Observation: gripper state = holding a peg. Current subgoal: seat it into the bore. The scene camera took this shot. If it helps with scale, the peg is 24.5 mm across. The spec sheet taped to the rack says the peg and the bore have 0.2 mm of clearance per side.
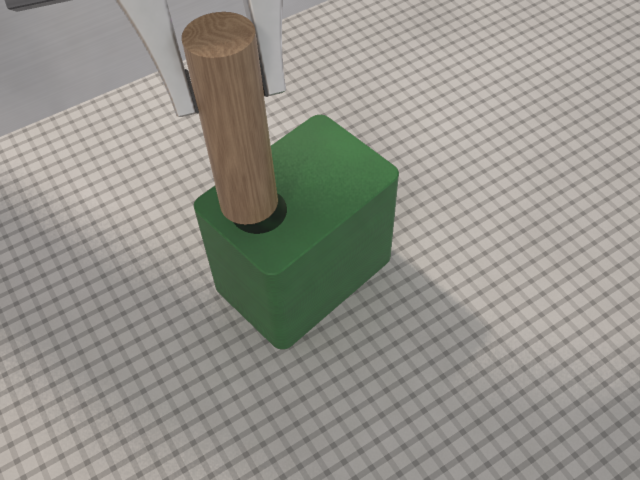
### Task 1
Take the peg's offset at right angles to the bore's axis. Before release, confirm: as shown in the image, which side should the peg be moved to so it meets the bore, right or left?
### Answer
Right
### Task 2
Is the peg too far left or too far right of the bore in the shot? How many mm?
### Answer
Left, 3 mm
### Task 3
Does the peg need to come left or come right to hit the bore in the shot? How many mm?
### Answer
Right, 3 mm
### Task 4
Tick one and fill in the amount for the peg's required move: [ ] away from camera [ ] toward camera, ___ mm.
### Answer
Away from camera, 3 mm
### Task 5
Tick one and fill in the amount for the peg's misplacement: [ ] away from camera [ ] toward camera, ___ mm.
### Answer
Toward camera, 3 mm
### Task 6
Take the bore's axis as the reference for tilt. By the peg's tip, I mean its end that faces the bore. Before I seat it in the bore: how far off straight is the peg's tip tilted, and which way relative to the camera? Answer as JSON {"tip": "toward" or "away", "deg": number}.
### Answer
{"tip": "toward", "deg": 3}
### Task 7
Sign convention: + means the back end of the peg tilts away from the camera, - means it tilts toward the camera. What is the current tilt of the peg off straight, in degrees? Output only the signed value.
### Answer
+3
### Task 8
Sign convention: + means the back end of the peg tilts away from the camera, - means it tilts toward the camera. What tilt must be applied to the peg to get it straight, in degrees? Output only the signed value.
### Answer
-3
